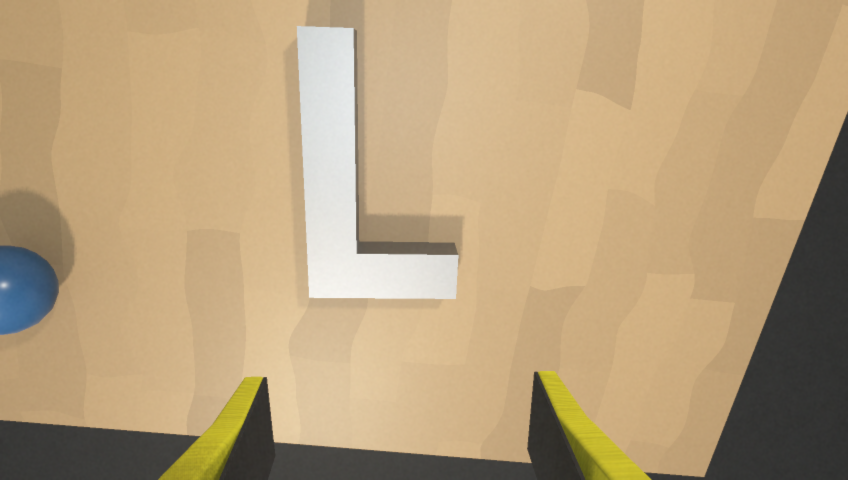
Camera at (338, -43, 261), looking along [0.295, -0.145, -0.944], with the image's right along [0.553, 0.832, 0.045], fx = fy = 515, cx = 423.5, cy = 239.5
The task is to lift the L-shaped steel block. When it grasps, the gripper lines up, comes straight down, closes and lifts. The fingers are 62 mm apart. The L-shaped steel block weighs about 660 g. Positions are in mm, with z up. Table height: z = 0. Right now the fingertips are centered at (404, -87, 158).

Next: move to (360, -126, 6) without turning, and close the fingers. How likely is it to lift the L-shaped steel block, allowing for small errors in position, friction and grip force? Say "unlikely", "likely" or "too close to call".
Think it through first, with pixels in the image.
Open fingertips: (227, 198) and (351, 198)
Their height above the table: 6 mm
Way in: a finger hits the L-shaped steel block at (349, 226).
Answer: unlikely

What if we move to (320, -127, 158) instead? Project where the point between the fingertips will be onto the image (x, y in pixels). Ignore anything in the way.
(10, 230)

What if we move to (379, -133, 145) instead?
(204, 402)
